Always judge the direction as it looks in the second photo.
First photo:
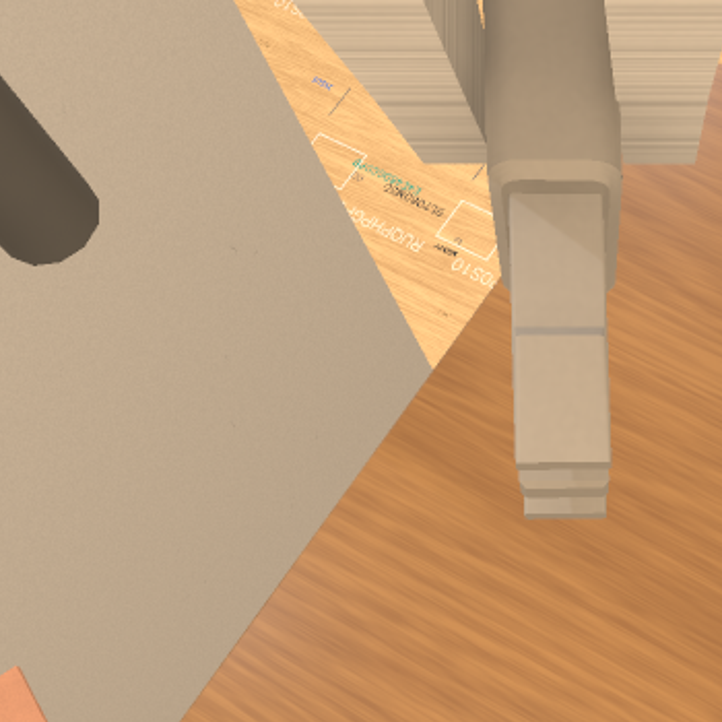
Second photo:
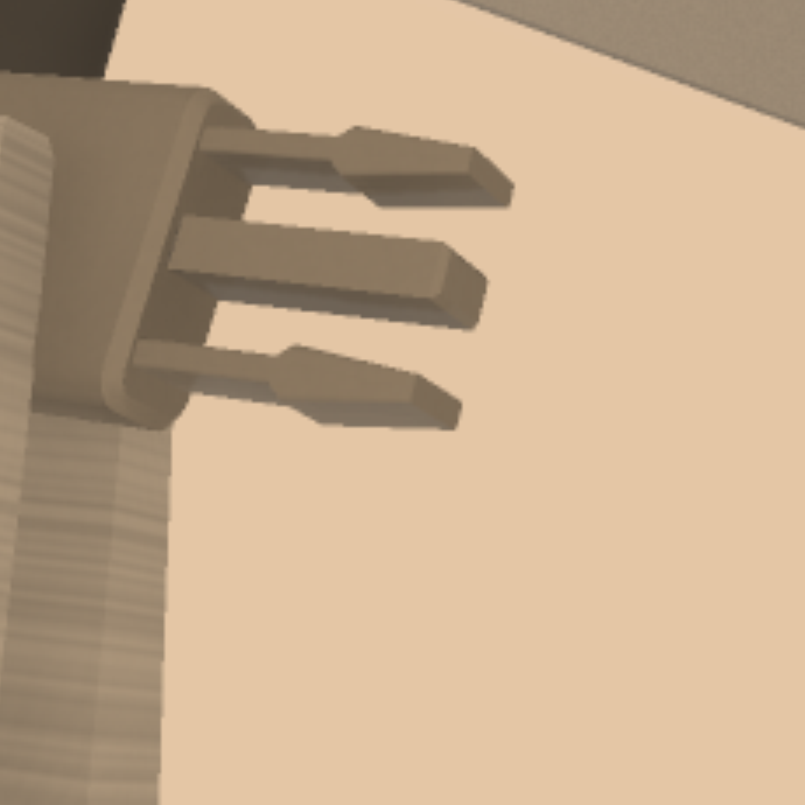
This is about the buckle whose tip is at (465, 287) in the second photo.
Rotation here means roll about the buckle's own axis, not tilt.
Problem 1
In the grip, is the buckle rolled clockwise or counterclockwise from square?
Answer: clockwise

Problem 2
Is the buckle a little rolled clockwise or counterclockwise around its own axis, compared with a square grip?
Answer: clockwise

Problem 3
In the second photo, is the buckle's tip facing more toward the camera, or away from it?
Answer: toward
